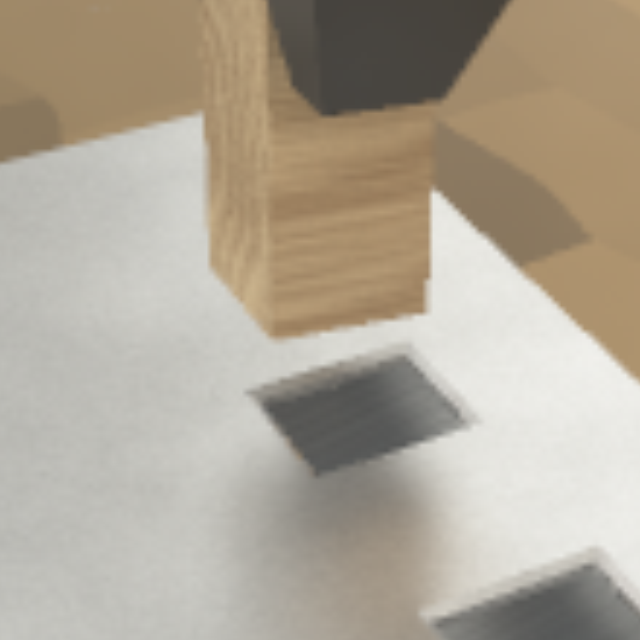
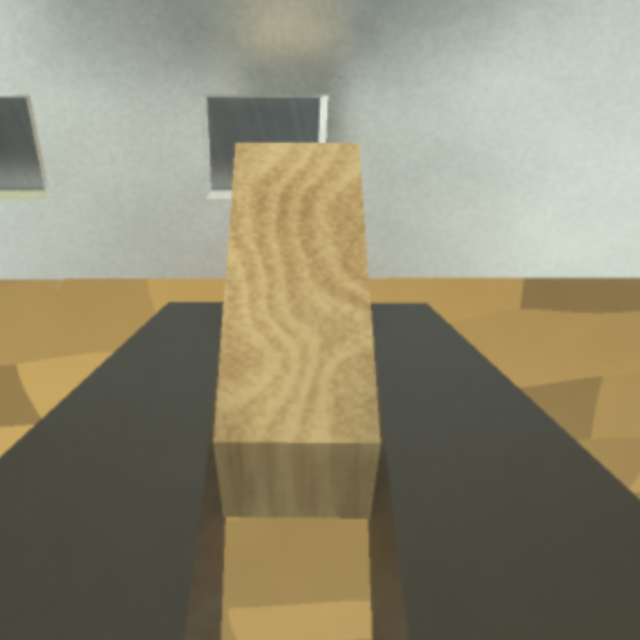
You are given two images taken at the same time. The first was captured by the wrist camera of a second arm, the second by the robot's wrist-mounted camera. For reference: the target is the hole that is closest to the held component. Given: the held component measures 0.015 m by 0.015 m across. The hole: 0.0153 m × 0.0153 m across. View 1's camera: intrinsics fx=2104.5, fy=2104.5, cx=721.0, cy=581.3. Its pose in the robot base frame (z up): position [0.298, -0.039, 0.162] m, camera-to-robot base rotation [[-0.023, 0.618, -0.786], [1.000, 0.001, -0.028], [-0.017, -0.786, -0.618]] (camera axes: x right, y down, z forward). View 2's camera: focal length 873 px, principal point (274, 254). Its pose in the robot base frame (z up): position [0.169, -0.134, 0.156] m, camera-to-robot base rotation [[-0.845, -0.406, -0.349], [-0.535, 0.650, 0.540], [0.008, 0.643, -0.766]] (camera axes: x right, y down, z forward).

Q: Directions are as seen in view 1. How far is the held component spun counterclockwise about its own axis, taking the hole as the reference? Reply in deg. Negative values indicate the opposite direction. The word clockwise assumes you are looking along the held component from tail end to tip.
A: 1
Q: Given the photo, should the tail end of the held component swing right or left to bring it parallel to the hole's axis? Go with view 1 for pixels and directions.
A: Left
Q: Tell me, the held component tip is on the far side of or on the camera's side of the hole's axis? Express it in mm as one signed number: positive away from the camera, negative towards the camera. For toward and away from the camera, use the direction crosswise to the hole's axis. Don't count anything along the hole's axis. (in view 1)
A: 3.7
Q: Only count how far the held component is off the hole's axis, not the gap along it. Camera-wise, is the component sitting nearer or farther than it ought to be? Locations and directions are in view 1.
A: farther
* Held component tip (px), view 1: (317, 289)
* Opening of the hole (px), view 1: (363, 405)
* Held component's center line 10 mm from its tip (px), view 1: (317, 189)
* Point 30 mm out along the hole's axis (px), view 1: (320, 109)
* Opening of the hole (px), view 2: (264, 149)
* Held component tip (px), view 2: (297, 187)
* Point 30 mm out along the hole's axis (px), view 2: (263, 296)
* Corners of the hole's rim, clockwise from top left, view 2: (206, 100), (321, 100), (317, 193), (211, 194)
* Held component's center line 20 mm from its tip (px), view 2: (296, 309)
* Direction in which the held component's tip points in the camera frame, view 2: [0.02, -0.74, 0.67]
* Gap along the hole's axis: 10.8 mm
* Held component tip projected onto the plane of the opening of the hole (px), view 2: (294, 141)
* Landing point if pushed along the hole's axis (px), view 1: (333, 388)
